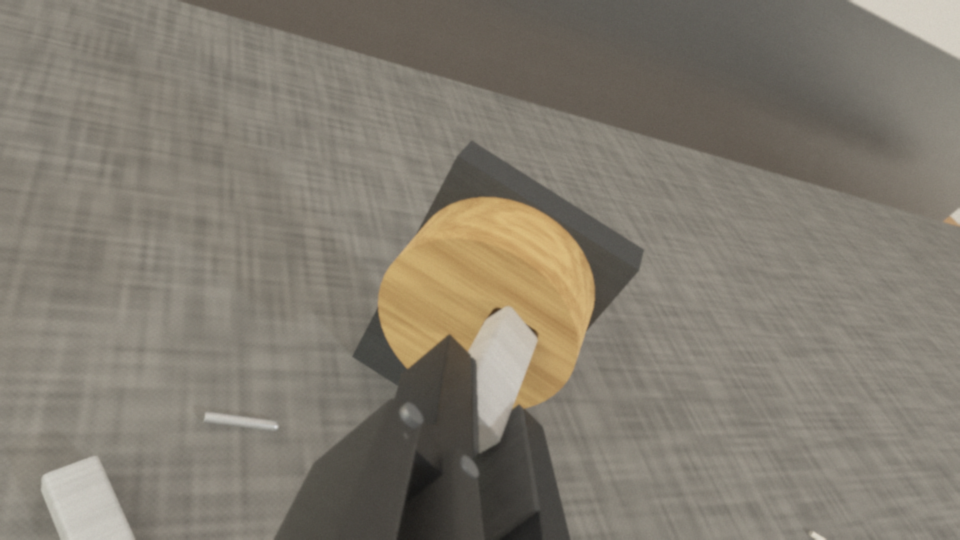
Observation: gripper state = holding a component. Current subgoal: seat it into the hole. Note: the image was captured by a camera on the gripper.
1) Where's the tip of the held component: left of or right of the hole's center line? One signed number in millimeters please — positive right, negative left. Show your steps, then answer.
Tip at [511, 330], hole at [509, 331]
Gap along the axis ≈ 1.5 mm
Pushed straight in, it lands at [512, 328]
Its miss has a component of 1.2 px right
Scale that way ≈ 2.93 px/mm
Offset = 1.2 / 2.93 = 0.4 mm
Answer: 0.4
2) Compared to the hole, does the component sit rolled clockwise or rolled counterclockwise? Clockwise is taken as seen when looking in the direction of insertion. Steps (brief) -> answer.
Across its tip, its midline runs from [495, 312] to [526, 348]
Matched to the hole, that would run from [490, 317] to [531, 344]
So it's rolled about 19° clockwise
Answer: clockwise
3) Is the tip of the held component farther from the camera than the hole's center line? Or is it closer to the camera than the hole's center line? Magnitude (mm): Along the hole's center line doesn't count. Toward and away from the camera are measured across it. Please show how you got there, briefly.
Tip at [511, 330], hole at [509, 331]
Gap along the axis ≈ 1.5 mm
Pushed straight in, it lands at [512, 328]
Its miss has a component of 4.1 px closer to the camera
Scale that way ≈ 2.22 px/mm
Offset = 4.1 / 2.22 = 1.8 mm
Answer: 1.8 mm closer
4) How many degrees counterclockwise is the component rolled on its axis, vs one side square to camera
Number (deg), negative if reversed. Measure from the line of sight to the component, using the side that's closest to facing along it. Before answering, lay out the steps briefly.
Across its tip, its midline runs from [495, 312] to [526, 348]
Square to the camera, that would run from [489, 320] to [533, 341]
So it's rolled about 29° clockwise
Answer: -29
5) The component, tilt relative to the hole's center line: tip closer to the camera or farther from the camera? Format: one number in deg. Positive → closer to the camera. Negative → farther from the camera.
-9
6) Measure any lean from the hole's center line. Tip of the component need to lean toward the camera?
Yes
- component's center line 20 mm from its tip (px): [497, 361]
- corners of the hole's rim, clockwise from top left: [496, 304], [541, 333], [522, 357], [478, 329]
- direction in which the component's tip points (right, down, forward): [0.28, -0.39, 0.88]
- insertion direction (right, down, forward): [0.33, -0.51, 0.79]
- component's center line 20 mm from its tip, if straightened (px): [493, 368]
